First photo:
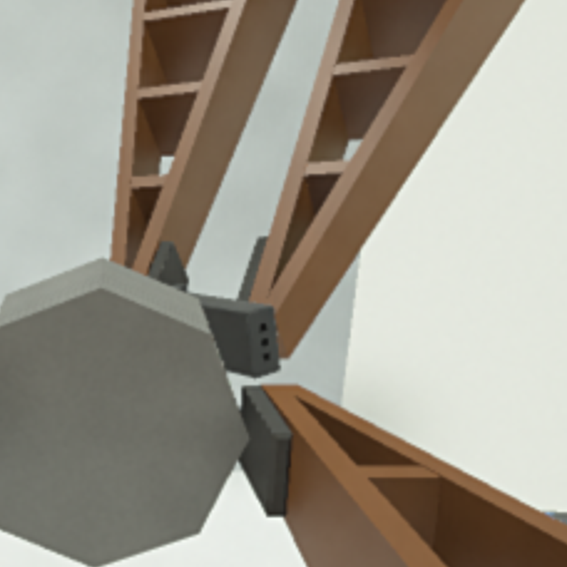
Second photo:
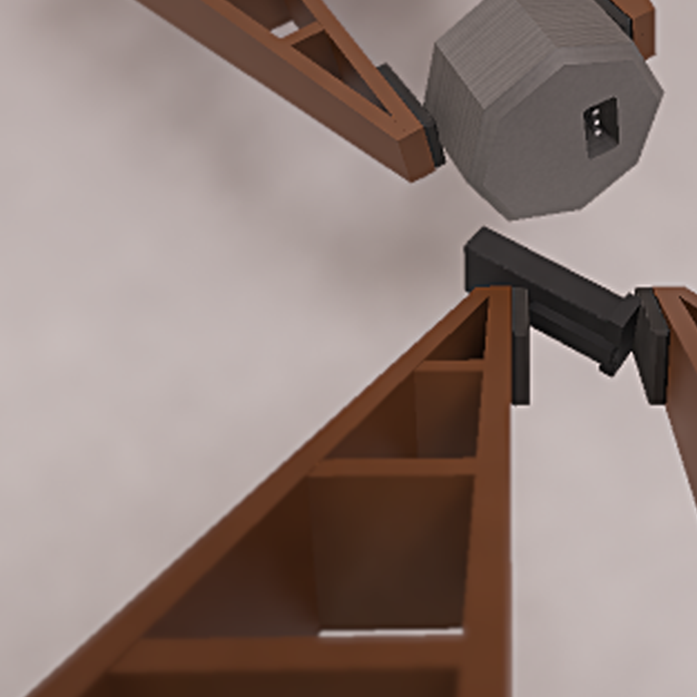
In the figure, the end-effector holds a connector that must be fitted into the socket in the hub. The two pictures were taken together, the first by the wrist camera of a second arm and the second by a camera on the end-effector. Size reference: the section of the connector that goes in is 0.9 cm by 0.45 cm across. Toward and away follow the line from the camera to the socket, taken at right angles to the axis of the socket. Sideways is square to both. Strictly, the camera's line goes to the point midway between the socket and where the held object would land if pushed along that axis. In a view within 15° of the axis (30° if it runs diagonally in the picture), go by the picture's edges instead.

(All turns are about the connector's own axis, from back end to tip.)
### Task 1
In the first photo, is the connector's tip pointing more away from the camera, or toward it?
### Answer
Toward
